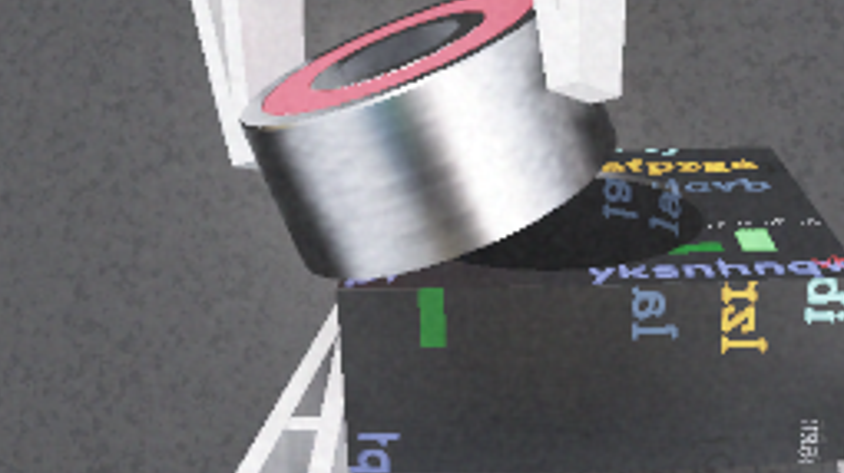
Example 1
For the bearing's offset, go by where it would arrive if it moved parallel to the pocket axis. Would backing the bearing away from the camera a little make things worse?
No

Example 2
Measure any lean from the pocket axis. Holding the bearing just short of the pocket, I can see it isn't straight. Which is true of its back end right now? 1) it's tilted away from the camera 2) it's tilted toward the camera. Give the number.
2

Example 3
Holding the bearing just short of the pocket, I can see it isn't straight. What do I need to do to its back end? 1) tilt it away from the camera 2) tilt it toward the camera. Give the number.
1

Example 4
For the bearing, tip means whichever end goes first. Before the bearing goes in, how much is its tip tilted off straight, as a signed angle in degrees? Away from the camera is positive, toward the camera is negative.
+2.5°

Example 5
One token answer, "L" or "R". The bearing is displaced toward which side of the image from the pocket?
L

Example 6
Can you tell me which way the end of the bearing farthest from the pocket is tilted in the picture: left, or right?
Left
